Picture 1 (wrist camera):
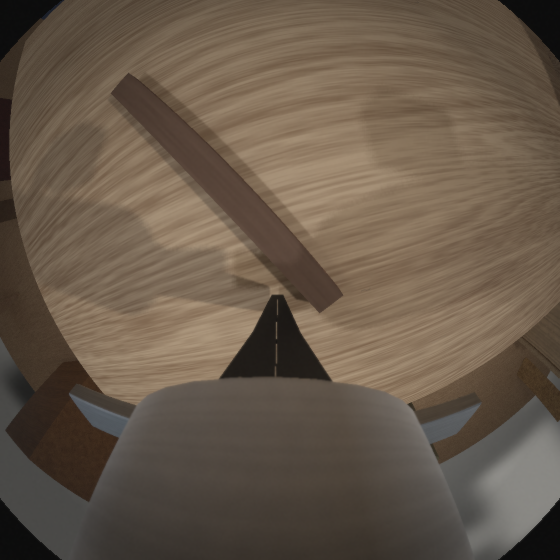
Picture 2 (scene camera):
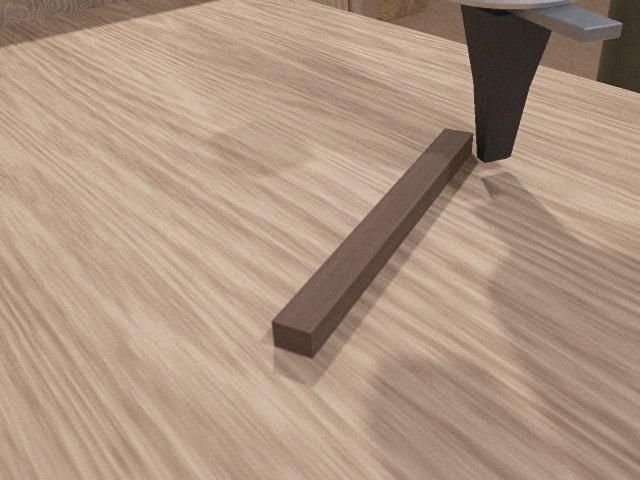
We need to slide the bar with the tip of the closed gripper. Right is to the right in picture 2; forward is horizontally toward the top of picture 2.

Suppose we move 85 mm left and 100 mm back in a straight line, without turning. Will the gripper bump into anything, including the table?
Yes
